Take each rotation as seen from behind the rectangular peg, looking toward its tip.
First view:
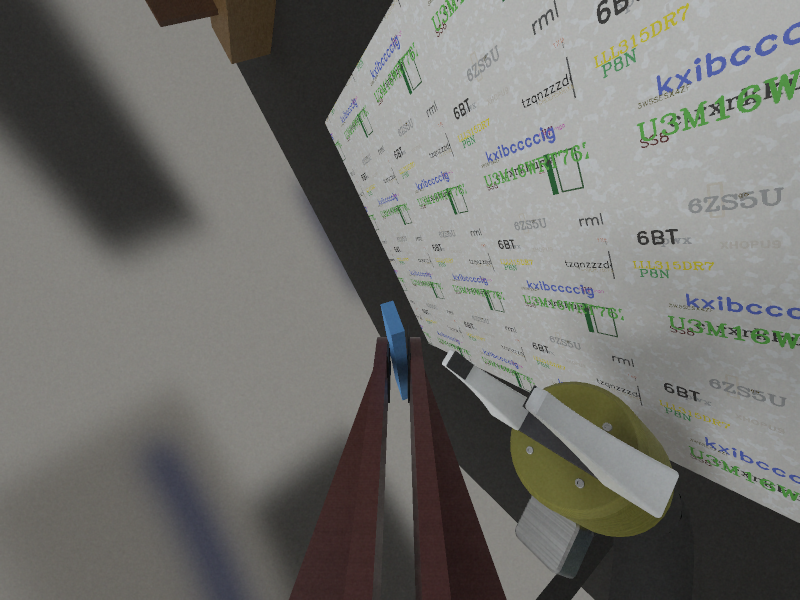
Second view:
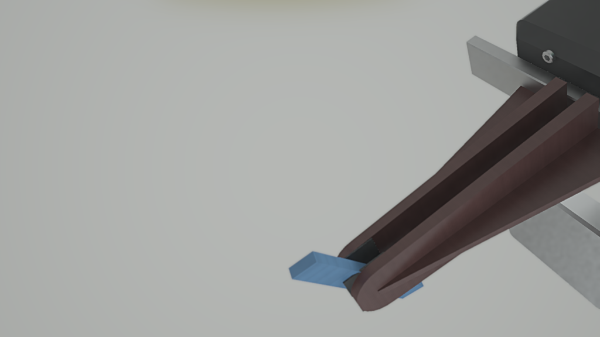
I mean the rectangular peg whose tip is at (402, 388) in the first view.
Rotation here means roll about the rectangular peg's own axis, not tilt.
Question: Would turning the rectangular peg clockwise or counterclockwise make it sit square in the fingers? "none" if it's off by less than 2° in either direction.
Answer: Clockwise
